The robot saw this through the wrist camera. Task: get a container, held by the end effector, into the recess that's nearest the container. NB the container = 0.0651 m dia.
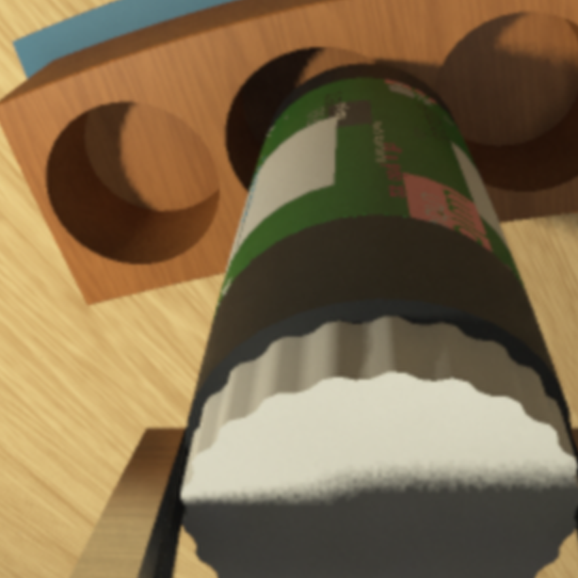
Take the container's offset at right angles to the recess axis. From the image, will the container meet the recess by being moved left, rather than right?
Yes

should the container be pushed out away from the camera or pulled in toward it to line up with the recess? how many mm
pulled in toward the camera, 2 mm

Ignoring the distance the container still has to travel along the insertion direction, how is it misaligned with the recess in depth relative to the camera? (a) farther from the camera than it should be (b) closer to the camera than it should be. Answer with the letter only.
a
